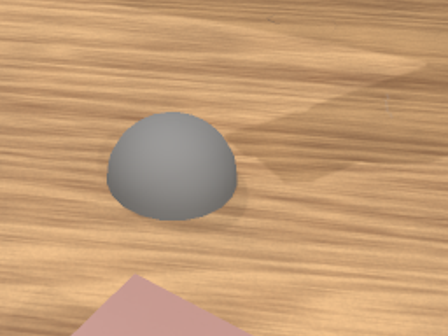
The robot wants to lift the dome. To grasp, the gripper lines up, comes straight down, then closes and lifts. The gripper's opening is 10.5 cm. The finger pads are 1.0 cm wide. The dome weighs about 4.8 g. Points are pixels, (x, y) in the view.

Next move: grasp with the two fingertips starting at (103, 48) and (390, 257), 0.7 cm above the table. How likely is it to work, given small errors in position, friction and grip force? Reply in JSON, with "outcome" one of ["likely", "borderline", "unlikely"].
{"outcome": "unlikely"}
